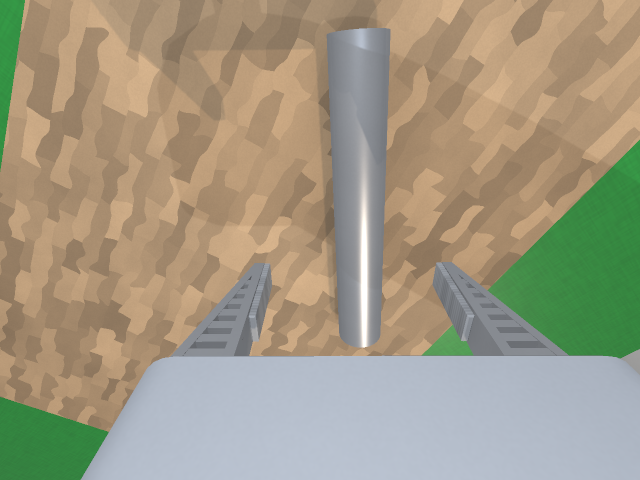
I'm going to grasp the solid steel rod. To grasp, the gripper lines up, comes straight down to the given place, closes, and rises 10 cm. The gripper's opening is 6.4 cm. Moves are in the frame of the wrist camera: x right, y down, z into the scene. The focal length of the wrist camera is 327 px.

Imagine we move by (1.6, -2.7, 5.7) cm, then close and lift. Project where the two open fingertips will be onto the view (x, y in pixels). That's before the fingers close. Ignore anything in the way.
(315, 216) and (427, 215)

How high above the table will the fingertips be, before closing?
1.0 cm

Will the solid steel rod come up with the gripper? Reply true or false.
true
